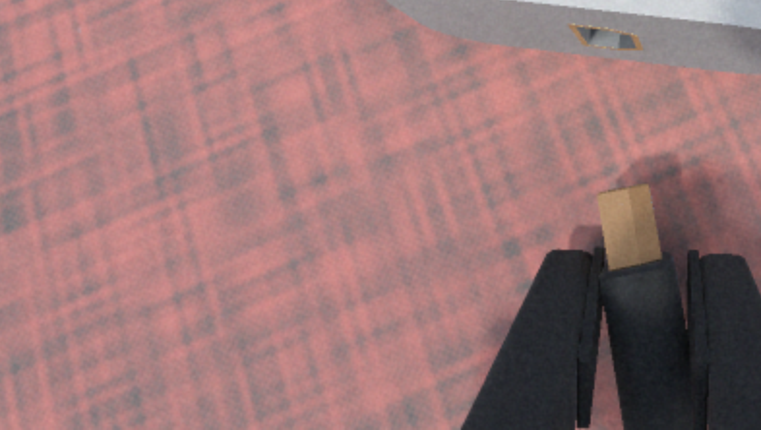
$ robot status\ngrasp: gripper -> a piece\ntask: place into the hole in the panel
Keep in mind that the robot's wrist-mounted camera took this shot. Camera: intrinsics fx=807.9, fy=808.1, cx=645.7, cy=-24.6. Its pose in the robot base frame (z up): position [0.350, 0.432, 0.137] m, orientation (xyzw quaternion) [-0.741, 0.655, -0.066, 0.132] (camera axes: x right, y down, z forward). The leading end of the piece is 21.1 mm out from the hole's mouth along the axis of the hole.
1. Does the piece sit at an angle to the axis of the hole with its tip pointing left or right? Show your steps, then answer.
Tip at x=623, y=187
30 mm back along its center line: x=661, y=405
If it were straight, that would be at x=593, y=409
The difference has a component of 67.0 px right
At about 7.17 px/mm, that's 67.0 / 7.17 = 9.3 mm
Its rear end leans asin(9.3 / 30) = 18° that way, so its tip points left
Final answer: Left
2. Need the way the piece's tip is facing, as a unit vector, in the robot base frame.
[0.95, 0.31, 0.06]
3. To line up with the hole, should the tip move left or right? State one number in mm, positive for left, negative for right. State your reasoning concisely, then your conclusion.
Tip at x=623, y=187, hole at x=608, y=39
Gap along the axis ≈ 21.1 mm
Pushed straight in, it lands at x=642, y=48
Its miss has a component of 35.9 px right
Scale that way ≈ 6.51 px/mm
Offset = 35.9 / 6.51 = 5.5 mm
Final answer: 5.5
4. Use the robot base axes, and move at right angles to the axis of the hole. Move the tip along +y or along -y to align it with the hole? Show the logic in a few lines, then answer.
Move right ≈ -5.5 mm, along [0.00, -0.99, -0.13]
Move farther from the camera ≈ -3.9 mm, along [0.00, 0.13, -0.99]
y: -5.5 × -0.99 + -3.9 × 0.13 = 4.9 mm
Final answer: +y
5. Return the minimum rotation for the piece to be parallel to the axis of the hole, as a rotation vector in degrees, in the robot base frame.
[0, 3, -18]
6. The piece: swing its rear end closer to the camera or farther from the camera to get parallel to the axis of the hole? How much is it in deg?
Closer, 1 degree
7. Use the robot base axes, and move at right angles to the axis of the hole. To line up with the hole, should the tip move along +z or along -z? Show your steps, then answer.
Move right ≈ -5.5 mm, along [0.00, -0.99, -0.13]
Move farther from the camera ≈ -3.9 mm, along [0.00, 0.13, -0.99]
z: -5.5 × -0.13 + -3.9 × -0.99 = 4.6 mm
Final answer: +z
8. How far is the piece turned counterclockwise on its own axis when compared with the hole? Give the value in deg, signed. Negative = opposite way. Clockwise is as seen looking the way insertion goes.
-4
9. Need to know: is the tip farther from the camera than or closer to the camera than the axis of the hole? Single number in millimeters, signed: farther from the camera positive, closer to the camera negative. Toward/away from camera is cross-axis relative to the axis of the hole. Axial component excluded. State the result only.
3.9
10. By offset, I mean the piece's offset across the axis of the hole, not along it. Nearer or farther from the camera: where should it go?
nearer
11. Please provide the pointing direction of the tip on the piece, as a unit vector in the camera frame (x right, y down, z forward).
[-0.18, -0.95, 0.24]
